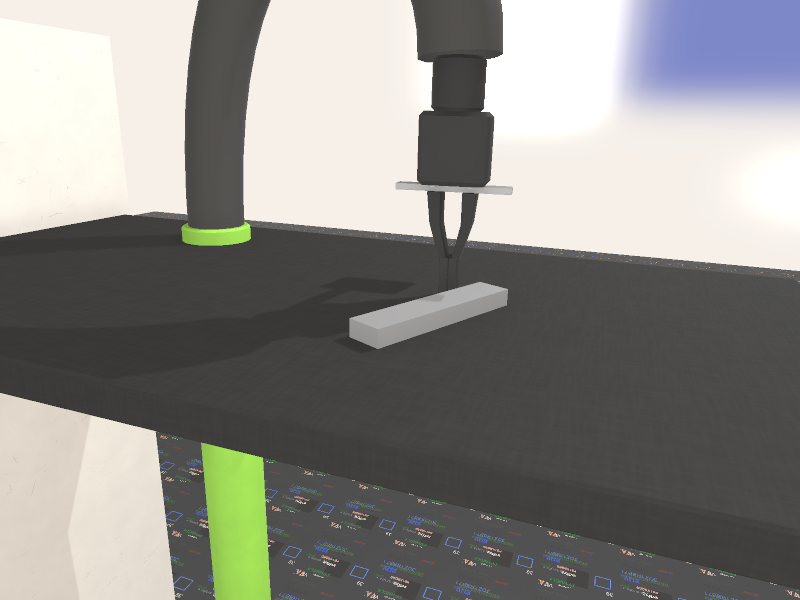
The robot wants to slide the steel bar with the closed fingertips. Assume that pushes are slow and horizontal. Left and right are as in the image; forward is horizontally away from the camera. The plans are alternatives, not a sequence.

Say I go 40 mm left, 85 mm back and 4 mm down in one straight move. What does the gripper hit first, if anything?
The steel bar

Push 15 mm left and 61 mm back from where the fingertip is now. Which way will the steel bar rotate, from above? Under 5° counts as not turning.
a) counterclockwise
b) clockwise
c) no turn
b

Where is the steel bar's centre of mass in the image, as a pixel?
(435, 311)

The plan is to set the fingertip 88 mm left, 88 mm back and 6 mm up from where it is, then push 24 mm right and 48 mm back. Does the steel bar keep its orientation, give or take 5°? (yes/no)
no

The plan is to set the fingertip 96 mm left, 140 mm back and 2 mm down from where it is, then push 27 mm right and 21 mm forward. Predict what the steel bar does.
It slides along with almost no turn.

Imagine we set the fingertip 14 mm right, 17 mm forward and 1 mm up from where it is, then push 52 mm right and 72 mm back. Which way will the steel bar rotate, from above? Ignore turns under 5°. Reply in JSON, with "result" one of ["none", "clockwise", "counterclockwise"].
{"result": "clockwise"}

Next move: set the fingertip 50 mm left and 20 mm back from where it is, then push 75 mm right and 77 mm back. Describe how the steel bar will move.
It slides, and turns clockwise by about 45° (seen from above).

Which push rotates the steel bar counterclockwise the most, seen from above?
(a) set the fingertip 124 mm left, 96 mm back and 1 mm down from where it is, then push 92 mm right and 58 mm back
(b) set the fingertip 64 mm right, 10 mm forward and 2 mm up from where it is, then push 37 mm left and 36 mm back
(a)

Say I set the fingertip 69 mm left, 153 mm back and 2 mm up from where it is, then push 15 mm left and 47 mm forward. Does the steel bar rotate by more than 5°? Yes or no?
Yes

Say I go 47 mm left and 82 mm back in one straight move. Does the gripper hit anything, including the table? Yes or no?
Yes

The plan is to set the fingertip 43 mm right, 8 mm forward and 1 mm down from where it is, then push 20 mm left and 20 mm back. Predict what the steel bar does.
It slides along with almost no turn.

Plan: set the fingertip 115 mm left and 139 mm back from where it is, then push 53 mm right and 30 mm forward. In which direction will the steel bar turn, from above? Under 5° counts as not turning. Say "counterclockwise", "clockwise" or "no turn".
no turn

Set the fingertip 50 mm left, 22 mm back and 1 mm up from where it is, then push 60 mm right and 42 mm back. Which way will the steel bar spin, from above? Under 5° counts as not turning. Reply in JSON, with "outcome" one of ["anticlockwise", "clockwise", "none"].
{"outcome": "clockwise"}
